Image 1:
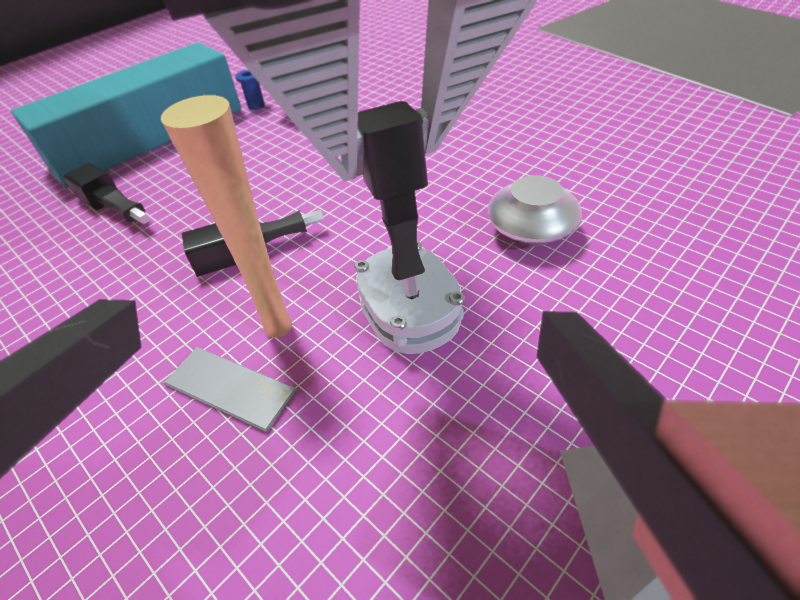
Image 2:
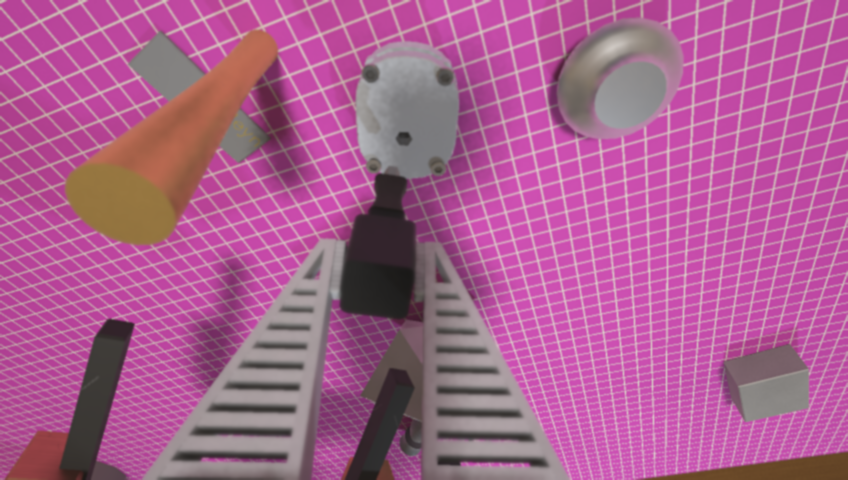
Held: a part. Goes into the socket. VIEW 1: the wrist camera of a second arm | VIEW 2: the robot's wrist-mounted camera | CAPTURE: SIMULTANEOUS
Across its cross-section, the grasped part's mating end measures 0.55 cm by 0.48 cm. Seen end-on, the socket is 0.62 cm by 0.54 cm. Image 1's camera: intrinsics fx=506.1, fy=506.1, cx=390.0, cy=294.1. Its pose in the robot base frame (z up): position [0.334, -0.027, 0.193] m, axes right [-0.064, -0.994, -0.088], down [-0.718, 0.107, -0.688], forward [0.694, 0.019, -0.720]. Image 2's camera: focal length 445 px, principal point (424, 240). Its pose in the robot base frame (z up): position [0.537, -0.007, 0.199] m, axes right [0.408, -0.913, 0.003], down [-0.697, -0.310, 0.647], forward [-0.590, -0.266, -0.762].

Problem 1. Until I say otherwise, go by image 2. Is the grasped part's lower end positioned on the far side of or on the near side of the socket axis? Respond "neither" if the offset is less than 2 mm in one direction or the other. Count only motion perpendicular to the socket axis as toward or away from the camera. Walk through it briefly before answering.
Image 2: tip at (392, 172), socket at (403, 138)
Image 1: tip at (411, 291), socket at (412, 293)
Let g be the gap along the axis, d the offset away from image 2's camera, and s the offset to the right in image 2
s ≈ -3.1 mm
In image 2 it looks 11.6 mm out along the axis: 0.46 g + 0.89 d + 0.02 s = 11.6
In image 1 it looks 0.7 mm out along the axis: 0.69 g - 0.68 d + 0.24 s = 0.7
Solving: g = 9.9 mm, d = 8.0 mm
Answer: far side
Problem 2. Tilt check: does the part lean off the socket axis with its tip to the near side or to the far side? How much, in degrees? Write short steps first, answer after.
Tip at (392, 172)
50 mm back along its center line: (381, 257)
If it were straight, that would be at (382, 273)
The difference has a component of 14.7 px to the near side
At about 2.79 px/mm, that's 14.7 / 2.79 = 5.3 mm
Its tail end leans asin(5.3 / 50) = 6° that way, so its tip points to the far side
Answer: 6° to the far side
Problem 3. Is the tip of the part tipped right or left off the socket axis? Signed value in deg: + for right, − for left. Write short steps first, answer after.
Tip at (392, 172)
50 mm back along its center line: (381, 257)
If it were straight, that would be at (382, 273)
The difference has a component of 2.5 px left
At about 3.87 px/mm, that's 2.5 / 3.87 = 0.6 mm
Its tail end leans asin(0.6 / 50) = 1° that way, so its tip points right
Answer: 1
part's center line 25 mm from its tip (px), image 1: (402, 232)
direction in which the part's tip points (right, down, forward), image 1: [0.14, 0.75, 0.65]
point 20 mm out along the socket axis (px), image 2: (401, 168)
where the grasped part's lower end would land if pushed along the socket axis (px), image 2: (393, 157)
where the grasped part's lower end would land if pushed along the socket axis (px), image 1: (412, 310)
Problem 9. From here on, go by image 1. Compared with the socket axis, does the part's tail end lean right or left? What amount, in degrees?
3° left
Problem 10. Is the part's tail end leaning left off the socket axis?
yes
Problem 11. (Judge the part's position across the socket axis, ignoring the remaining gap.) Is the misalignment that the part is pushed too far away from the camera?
No
